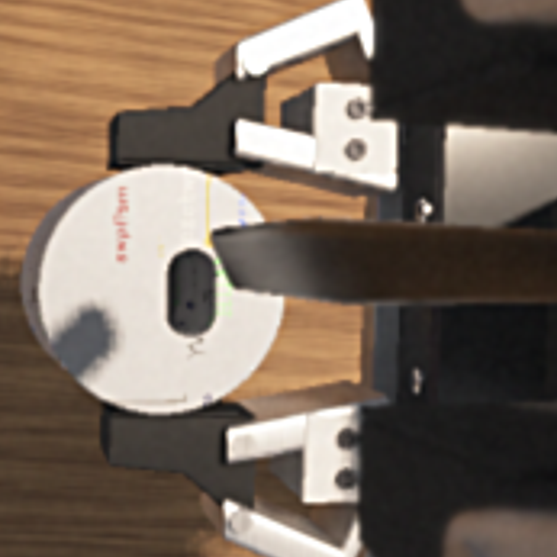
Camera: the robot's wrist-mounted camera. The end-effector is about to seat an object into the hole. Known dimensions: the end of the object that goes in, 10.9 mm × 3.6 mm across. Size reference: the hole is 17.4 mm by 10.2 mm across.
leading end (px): (224, 258)
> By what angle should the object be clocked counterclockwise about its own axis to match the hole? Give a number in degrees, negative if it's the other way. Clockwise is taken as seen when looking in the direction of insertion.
-26
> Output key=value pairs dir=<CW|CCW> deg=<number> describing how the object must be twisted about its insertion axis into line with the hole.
dir=CW deg=26
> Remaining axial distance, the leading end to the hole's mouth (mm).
Unclear from nearly end-on: roughly 16 to 39 mm. A side view would settle it.
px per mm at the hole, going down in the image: 5.2
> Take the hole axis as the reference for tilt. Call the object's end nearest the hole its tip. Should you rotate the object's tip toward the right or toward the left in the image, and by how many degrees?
Toward the left, 2°
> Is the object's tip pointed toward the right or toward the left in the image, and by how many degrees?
Toward the right, 2°
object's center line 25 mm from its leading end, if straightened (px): (268, 262)
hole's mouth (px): (191, 293)
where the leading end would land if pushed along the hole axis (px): (178, 254)
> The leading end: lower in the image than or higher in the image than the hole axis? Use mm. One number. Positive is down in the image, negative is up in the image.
-7.3
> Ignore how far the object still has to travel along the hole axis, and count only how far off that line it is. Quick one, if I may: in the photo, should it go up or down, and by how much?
Down, 7.3 mm
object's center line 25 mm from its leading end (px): (263, 259)
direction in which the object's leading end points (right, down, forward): [-0.33, -0.02, 0.94]
